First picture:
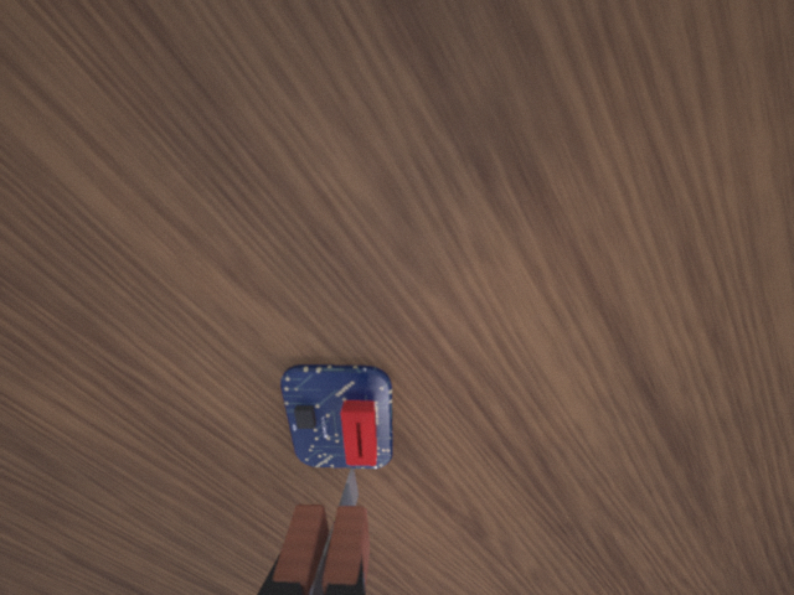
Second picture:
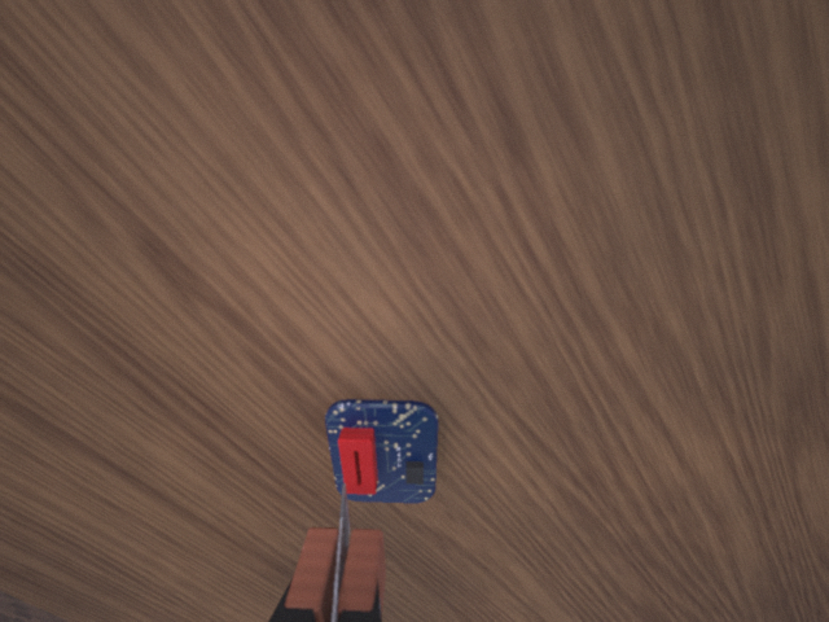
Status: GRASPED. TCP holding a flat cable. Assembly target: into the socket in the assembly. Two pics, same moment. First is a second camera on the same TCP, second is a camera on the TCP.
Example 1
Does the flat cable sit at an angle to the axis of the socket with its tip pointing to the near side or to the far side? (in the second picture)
Far side
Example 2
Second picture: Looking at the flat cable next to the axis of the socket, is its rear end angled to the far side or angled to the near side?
Near side
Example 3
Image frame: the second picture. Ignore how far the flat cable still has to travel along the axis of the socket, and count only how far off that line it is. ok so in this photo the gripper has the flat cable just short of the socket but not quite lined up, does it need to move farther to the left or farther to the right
farther to the right
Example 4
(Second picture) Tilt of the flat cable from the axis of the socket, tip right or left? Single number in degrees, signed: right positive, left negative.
-8
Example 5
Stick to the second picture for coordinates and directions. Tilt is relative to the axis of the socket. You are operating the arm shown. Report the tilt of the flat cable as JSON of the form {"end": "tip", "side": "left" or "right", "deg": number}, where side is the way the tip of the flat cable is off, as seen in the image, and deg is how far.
{"end": "tip", "side": "left", "deg": 8}
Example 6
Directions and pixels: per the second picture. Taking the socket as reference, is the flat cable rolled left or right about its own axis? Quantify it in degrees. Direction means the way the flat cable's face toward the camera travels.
0 deg
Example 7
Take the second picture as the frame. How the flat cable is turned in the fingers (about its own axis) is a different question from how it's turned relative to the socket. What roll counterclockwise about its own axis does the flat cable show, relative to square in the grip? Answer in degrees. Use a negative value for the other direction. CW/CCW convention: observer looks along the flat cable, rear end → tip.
1
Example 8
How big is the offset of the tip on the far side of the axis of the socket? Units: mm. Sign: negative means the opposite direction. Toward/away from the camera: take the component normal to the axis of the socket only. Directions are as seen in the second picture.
-1.4
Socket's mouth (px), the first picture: (359,440)
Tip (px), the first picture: (355,482)
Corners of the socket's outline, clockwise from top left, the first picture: (355,423), (359,423), (362,457), (358,457)
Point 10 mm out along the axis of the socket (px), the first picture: (354,469)
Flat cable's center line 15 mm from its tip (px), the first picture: (335,544)
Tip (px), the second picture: (346,505)
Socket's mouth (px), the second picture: (357,469)
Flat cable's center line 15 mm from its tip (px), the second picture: (342,561)
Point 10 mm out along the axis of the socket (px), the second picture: (351,499)
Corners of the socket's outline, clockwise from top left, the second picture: (353,451), (358,451), (361,486), (357,486)
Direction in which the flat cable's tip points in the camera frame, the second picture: [-0.14, -0.30, 0.94]
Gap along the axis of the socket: 12.6 mm
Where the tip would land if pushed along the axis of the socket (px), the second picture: (355,465)
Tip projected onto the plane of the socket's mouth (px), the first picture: (361,444)
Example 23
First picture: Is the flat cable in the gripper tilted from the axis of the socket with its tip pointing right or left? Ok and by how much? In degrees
9 deg right
